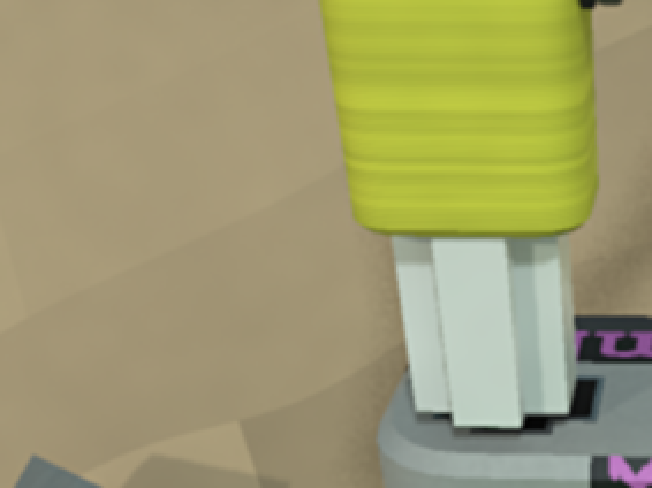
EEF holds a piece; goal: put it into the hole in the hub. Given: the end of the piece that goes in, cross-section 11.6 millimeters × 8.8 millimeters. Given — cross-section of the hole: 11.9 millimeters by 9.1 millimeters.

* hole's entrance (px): [521, 397]
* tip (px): [499, 395]
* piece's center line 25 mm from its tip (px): [466, 60]
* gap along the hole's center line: 2 mm
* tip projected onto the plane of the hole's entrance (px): [500, 413]
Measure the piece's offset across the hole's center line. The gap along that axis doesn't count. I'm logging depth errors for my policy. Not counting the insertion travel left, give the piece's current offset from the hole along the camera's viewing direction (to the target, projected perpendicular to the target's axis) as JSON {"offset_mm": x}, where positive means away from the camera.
{"offset_mm": -3}
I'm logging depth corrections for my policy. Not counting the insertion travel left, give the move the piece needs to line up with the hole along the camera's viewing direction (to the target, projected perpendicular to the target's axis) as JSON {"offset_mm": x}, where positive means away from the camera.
{"offset_mm": 3}
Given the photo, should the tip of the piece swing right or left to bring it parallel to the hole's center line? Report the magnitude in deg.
0°
